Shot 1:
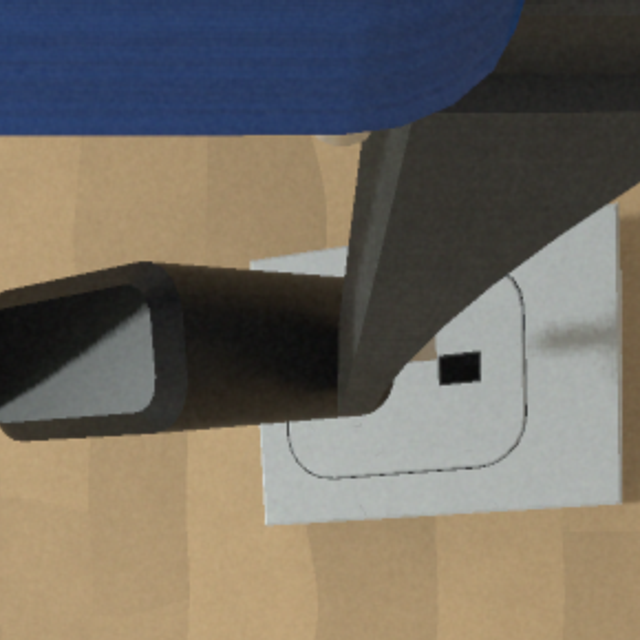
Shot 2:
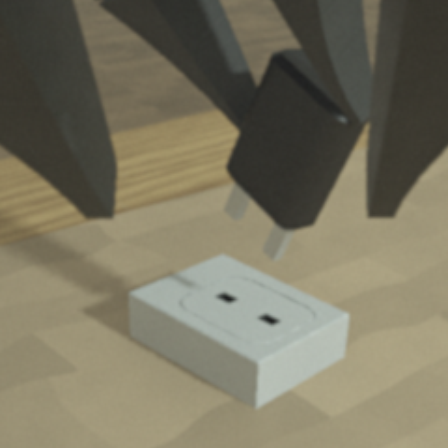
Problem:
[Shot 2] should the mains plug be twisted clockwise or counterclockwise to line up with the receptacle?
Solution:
counterclockwise
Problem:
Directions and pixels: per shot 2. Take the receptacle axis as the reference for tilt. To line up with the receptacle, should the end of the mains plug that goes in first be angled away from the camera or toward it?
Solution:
toward
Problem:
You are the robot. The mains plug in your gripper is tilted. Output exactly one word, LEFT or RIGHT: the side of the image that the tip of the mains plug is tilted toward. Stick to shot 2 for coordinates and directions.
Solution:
LEFT
